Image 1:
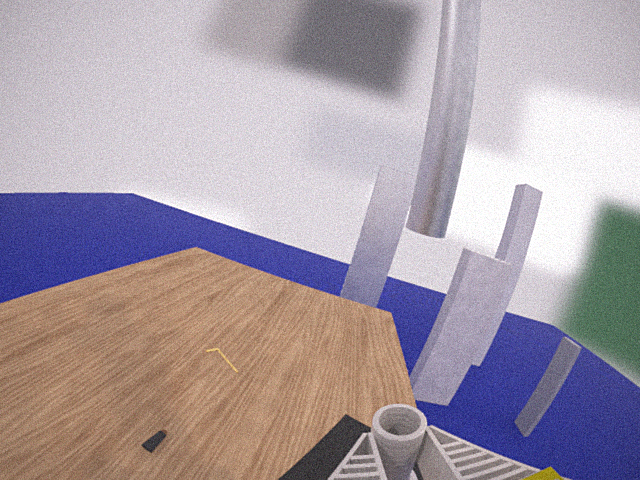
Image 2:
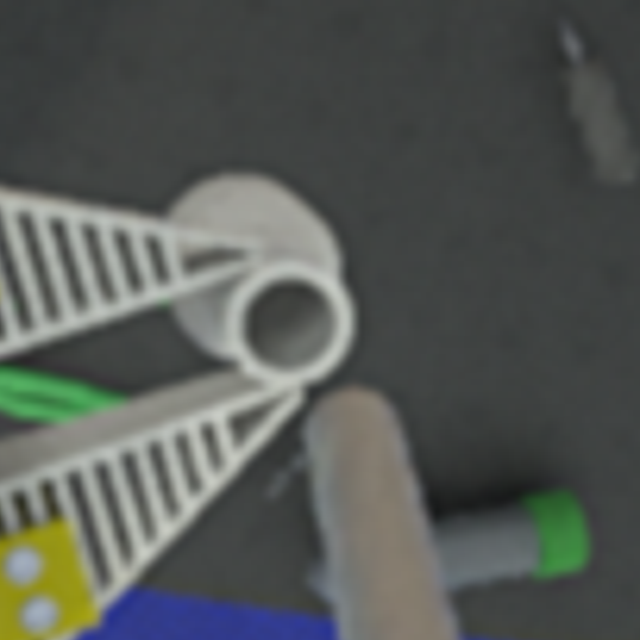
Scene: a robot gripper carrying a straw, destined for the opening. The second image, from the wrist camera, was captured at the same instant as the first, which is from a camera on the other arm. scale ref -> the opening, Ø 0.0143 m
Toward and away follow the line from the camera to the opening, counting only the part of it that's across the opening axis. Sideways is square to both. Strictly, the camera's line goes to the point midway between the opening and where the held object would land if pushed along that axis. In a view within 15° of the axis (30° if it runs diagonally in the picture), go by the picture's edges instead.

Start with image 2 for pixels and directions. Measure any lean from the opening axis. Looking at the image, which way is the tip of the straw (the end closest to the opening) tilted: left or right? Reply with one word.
right

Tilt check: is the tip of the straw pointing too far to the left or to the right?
right

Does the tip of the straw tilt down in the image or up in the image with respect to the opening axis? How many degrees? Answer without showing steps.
up, 12°

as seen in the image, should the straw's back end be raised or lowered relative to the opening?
it should be raised.

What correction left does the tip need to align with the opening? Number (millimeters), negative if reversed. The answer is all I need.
-2

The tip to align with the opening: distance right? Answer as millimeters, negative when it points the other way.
2
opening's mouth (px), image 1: [400, 420]
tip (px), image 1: [425, 231]
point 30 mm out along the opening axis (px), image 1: [413, 345]
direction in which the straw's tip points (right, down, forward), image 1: [-0.17, 0.95, 0.27]
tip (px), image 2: [351, 431]
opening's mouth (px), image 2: [289, 324]
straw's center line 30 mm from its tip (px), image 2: [382, 567]
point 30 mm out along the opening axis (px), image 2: [322, 368]
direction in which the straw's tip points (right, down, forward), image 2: [0.07, -0.20, 0.98]
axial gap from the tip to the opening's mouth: 63 mm
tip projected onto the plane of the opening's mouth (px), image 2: [277, 324]
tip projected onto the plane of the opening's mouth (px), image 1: [399, 424]

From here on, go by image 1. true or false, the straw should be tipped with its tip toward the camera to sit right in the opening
true

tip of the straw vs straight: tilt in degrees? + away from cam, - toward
+3°
